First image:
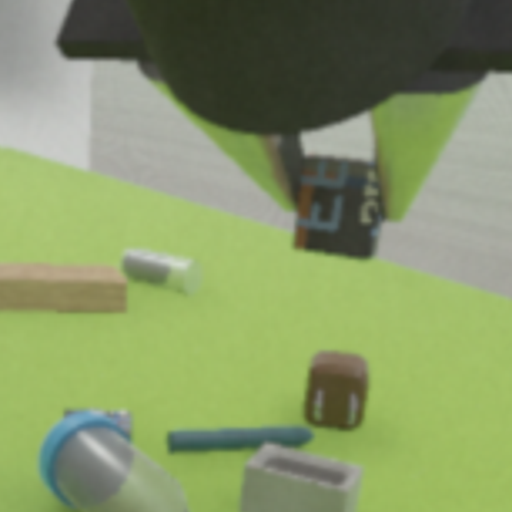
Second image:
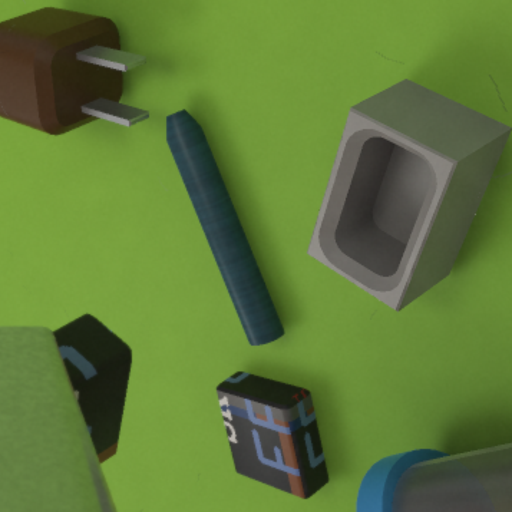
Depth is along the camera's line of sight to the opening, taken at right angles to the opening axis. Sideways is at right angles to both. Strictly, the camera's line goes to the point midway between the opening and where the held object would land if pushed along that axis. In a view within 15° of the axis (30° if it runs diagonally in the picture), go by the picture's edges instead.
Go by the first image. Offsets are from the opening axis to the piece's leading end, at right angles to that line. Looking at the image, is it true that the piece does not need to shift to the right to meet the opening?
No

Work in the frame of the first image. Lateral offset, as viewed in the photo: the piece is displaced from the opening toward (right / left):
Left

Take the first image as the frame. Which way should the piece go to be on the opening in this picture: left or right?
right
